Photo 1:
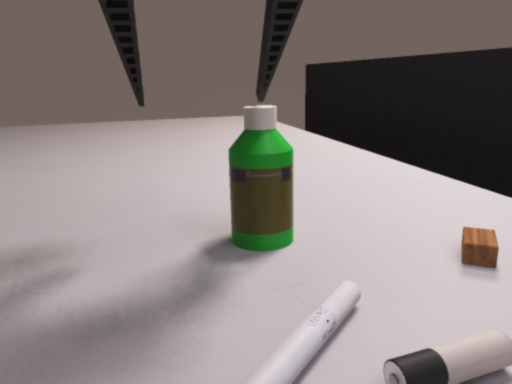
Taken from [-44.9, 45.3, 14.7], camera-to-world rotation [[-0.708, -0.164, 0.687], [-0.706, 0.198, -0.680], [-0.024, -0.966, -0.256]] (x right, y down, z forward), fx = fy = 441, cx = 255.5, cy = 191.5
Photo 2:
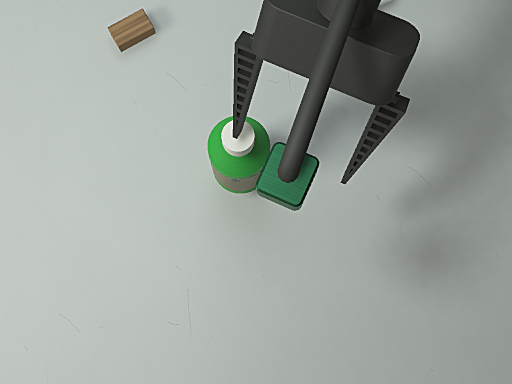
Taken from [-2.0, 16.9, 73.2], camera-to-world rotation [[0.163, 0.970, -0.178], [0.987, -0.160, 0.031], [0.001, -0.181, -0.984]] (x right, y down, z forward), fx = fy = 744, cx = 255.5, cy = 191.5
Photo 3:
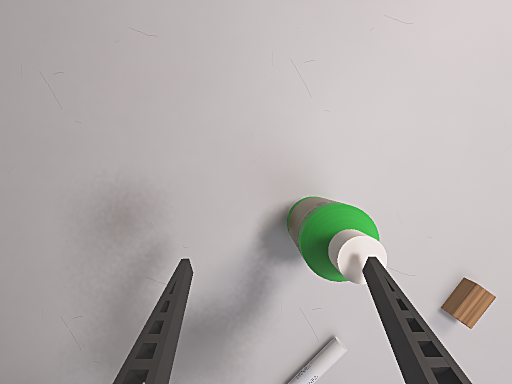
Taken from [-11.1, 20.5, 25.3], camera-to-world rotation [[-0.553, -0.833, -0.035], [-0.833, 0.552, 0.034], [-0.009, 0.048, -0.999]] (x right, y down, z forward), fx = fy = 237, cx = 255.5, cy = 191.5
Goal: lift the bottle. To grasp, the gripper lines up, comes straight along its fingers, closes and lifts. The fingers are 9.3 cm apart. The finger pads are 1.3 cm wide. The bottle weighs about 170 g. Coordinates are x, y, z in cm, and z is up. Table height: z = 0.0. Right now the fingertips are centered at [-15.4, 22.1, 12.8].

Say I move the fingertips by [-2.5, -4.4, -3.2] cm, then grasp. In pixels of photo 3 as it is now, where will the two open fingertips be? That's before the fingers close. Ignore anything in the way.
[280, 244] and [420, 242]

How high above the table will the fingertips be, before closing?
9.7 cm

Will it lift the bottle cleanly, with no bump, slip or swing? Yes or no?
Yes

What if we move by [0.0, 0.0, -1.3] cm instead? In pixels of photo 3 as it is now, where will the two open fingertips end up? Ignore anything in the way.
[197, 257] and [354, 255]

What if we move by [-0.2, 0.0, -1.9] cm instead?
[202, 257] and [353, 256]

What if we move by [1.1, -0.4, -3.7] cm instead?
[202, 231] and [337, 229]

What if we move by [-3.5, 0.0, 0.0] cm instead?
[227, 318] and [399, 317]

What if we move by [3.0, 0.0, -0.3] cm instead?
[162, 218] and [332, 216]

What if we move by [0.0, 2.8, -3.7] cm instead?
[173, 268] and [306, 266]

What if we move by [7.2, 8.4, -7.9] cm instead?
[91, 217] and [197, 216]

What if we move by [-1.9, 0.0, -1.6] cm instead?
[216, 282] and [370, 281]
